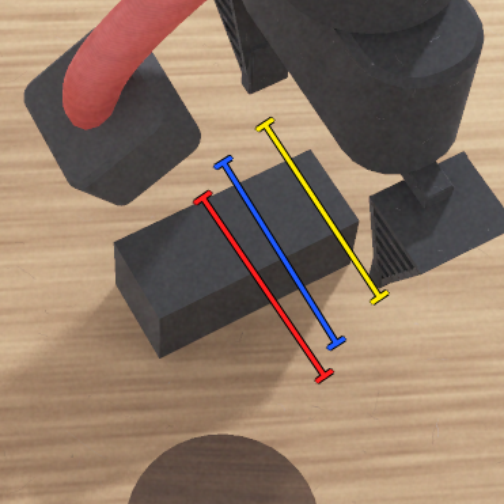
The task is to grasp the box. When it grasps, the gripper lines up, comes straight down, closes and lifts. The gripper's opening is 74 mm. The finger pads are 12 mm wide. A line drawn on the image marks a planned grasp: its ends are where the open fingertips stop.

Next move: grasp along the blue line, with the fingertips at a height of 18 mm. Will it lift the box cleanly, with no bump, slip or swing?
Yes
